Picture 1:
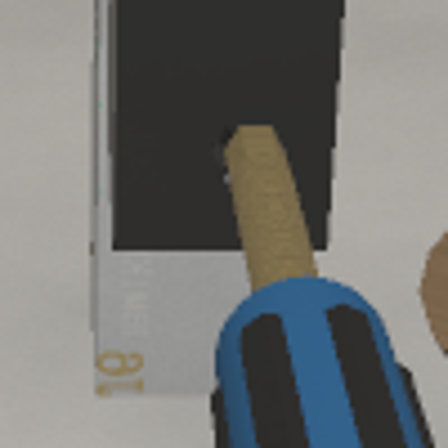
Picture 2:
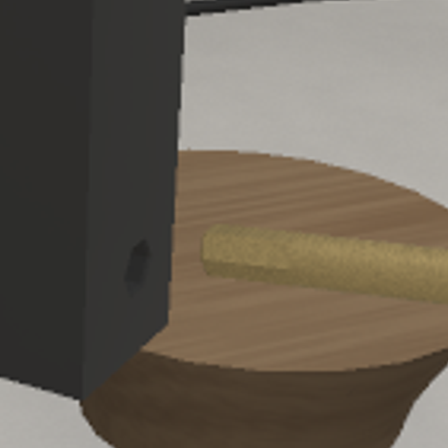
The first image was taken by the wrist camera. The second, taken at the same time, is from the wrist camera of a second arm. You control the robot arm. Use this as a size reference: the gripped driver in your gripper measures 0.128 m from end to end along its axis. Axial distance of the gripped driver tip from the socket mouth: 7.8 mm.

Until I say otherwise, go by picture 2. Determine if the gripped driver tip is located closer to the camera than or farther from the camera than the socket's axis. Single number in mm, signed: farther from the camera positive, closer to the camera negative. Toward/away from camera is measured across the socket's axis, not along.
-1.4

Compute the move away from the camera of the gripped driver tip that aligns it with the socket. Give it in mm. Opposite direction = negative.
1.4

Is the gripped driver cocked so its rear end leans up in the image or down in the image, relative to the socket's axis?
Up

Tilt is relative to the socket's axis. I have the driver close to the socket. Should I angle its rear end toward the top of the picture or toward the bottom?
Bottom

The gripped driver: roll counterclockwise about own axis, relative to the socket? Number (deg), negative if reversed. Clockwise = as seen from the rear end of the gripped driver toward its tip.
0

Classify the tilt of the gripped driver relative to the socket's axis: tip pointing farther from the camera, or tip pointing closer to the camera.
Farther
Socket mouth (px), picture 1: (242,153)
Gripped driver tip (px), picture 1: (254,149)
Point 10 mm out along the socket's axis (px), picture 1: (248,199)
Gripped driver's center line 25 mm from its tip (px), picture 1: (274,235)
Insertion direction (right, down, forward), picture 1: [0.00, -0.57, 0.82]
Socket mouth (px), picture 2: (138,268)
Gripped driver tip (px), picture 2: (209,249)
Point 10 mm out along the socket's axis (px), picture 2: (224,291)
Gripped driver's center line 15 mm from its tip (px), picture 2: (343,264)
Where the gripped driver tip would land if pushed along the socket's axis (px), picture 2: (141,231)
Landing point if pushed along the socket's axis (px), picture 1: (248,113)
